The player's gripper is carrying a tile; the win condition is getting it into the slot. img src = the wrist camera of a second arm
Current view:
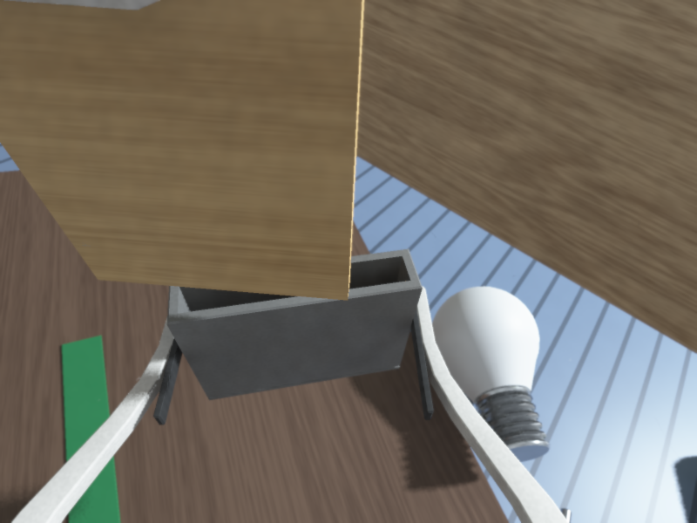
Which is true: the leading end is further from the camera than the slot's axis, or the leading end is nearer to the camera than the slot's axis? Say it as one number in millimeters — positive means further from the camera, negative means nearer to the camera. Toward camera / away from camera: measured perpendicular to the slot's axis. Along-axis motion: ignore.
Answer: -3.1
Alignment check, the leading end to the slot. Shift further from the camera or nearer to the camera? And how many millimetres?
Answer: 3.1 mm further
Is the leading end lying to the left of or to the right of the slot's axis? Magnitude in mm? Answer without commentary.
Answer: 14.1 mm left
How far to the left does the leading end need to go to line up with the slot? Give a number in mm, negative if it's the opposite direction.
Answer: -14.1
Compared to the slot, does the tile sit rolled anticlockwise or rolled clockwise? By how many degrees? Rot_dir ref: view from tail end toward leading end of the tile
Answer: 16° clockwise
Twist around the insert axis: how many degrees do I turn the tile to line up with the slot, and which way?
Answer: 16°, counterclockwise
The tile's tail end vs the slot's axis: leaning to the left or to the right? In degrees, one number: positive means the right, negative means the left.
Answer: -1
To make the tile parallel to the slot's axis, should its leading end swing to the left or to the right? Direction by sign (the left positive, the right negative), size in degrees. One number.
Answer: 1
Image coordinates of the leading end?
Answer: (224,280)
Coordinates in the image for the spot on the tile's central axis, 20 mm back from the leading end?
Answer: (200,207)
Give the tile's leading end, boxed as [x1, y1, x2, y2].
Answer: [98, 261, 349, 301]
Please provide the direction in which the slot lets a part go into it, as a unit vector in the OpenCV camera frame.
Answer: [-0.03, 0.61, 0.79]
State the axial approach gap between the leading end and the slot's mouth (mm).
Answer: 10.0
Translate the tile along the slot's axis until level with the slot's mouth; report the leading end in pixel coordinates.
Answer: (233,308)
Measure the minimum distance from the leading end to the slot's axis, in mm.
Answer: 14.5
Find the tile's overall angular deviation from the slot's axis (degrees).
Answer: 1
